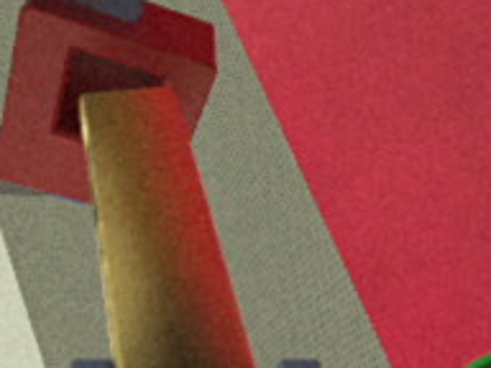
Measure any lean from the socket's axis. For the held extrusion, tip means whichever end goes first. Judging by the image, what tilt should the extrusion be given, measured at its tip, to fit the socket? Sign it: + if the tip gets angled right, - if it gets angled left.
11°
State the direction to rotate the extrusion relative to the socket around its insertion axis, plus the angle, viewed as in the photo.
clockwise, 19°
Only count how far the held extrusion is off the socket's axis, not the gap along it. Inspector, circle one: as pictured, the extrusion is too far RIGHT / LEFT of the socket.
Right
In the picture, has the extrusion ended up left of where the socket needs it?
No
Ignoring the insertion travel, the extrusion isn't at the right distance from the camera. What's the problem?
It's too close to the camera.
